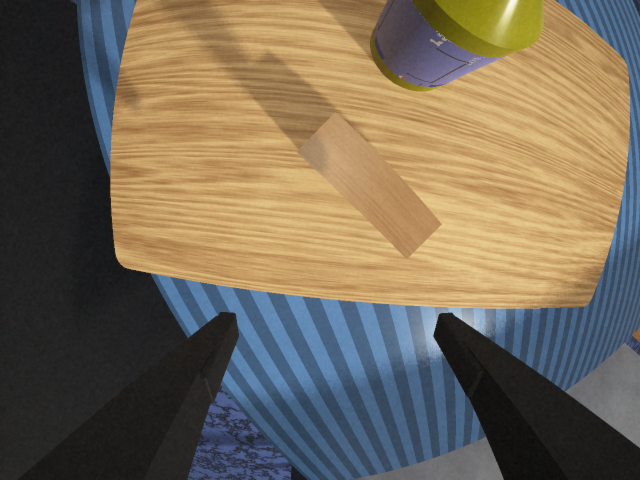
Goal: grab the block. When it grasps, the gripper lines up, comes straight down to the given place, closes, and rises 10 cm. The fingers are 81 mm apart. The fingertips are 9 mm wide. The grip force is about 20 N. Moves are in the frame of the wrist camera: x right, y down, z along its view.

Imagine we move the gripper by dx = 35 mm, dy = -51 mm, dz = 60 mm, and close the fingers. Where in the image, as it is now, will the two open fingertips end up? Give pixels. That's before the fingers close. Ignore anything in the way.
(323, 210) and (448, 215)

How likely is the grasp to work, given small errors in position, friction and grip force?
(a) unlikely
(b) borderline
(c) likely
c

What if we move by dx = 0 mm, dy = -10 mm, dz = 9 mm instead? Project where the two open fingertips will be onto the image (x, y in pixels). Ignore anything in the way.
(243, 295) and (428, 297)

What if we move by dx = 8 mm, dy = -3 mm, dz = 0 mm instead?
(257, 319) and (453, 317)
